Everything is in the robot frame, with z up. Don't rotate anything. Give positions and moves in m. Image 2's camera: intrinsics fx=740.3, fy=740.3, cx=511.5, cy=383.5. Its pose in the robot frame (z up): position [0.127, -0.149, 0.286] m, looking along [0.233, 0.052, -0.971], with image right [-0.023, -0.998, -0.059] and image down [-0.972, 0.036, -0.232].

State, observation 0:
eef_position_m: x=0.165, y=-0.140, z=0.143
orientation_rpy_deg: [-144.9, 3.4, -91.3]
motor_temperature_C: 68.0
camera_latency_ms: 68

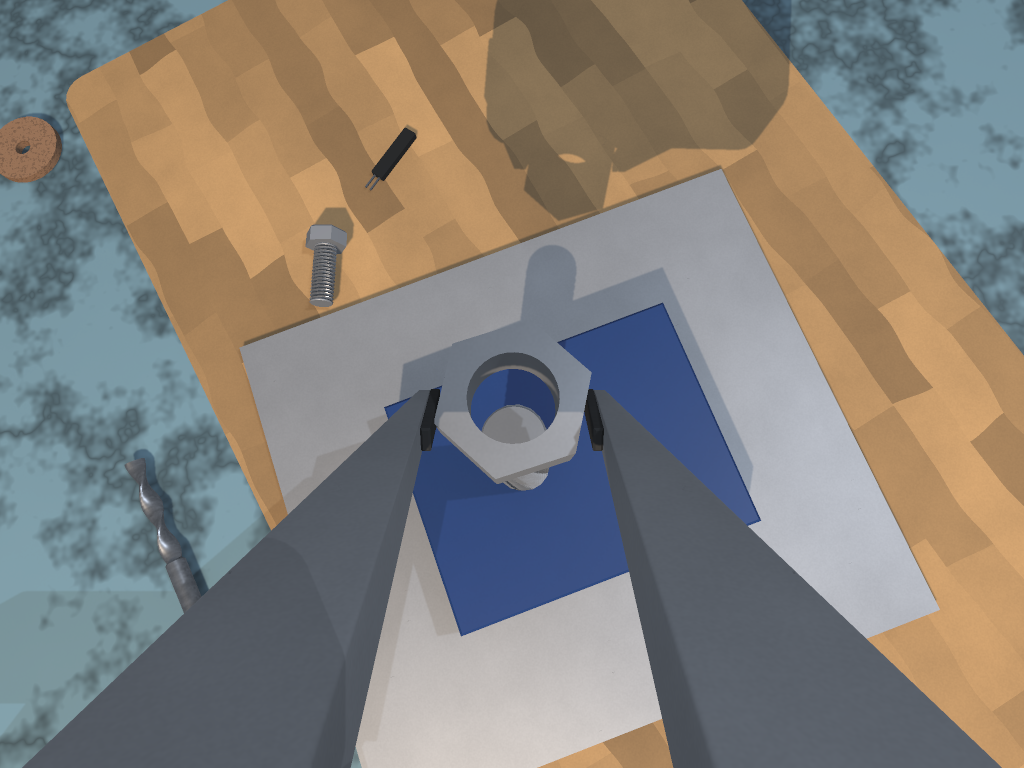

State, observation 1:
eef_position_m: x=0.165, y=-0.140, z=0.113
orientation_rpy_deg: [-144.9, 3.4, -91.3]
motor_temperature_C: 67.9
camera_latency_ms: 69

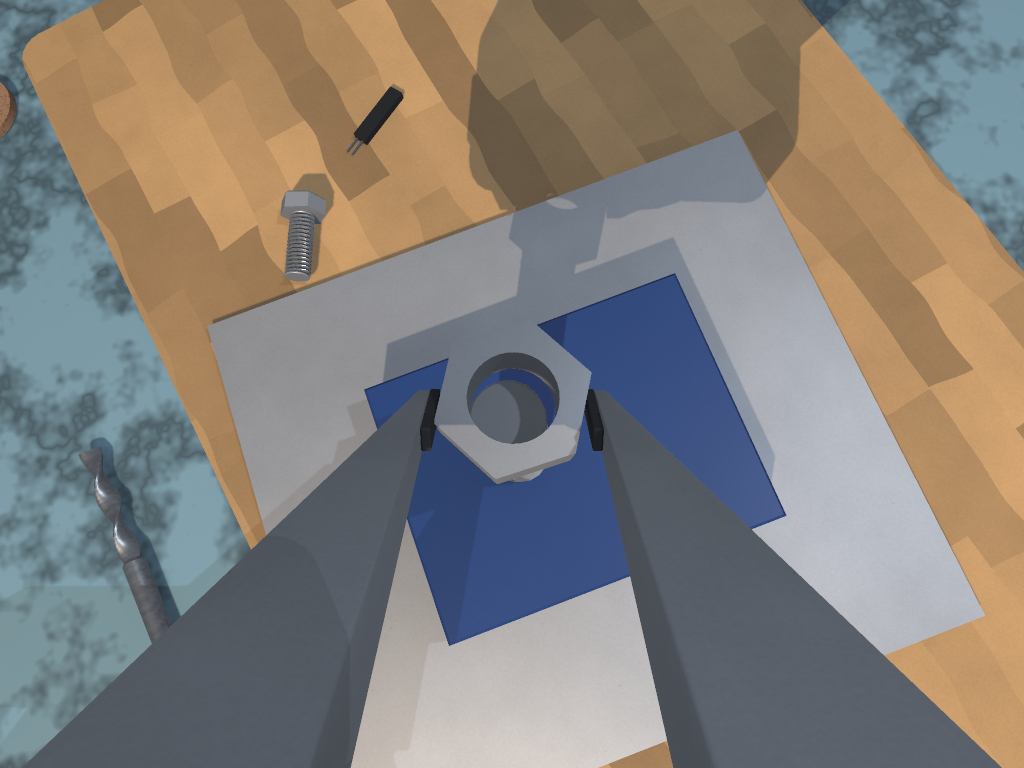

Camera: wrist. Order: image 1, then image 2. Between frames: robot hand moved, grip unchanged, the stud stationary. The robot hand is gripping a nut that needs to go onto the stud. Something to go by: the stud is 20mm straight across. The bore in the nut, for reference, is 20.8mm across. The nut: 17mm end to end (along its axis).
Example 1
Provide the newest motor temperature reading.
67.9 C
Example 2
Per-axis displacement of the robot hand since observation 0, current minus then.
x=0.000, y=0.000, z=-0.030
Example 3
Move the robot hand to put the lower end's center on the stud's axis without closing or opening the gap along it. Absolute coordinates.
x=0.164, y=-0.138, z=0.113
